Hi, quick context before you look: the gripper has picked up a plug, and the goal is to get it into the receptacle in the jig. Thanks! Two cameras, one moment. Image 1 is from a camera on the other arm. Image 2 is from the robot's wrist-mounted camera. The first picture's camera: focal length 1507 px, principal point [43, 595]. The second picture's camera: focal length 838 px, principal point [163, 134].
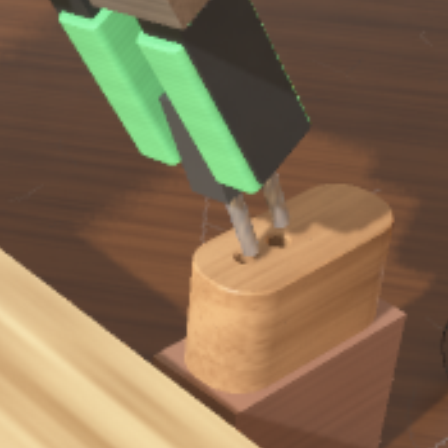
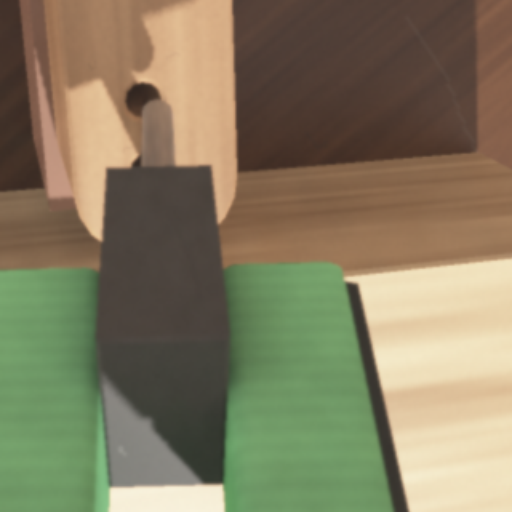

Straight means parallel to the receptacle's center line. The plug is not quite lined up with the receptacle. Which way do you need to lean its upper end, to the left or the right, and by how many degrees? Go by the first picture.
To the right, 20°
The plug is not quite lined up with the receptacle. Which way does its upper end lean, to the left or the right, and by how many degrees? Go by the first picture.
To the left, 20°
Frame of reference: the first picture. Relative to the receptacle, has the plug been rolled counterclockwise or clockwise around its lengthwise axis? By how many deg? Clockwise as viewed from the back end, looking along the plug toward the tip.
0°
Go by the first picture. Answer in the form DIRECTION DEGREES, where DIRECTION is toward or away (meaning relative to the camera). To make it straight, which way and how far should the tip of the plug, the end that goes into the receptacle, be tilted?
toward 7
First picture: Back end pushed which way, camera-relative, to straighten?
Away from the camera.
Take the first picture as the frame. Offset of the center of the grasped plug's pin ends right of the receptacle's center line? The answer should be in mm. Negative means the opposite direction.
0.5
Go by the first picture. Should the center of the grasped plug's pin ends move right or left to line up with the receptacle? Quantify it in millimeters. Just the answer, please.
0.5 mm left
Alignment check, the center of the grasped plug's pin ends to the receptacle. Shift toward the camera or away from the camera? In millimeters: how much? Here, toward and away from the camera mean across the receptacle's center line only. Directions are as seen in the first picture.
0.6 mm away
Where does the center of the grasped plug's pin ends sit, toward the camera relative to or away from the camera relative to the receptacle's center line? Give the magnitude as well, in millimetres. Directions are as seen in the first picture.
0.6 mm toward
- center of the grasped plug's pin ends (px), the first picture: [266, 236]
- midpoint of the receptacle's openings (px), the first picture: [262, 248]
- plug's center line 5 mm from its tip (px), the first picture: [259, 214]
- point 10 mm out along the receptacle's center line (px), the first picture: [268, 198]
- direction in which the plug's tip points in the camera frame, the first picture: [0.36, 0.61, 0.71]
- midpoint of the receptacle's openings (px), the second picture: [146, 136]
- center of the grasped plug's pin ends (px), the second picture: [158, 144]
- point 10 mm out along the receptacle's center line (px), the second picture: [165, 164]
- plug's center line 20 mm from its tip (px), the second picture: [161, 278]
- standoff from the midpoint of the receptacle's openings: 2.9 mm
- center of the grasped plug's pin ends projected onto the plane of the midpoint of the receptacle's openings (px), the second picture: [153, 136]
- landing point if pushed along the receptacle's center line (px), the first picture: [265, 250]
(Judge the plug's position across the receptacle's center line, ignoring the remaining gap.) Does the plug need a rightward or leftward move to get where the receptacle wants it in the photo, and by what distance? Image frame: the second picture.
Leftward, 0.7 mm
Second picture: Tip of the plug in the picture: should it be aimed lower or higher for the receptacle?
lower
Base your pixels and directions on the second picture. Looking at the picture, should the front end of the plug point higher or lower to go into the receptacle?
lower
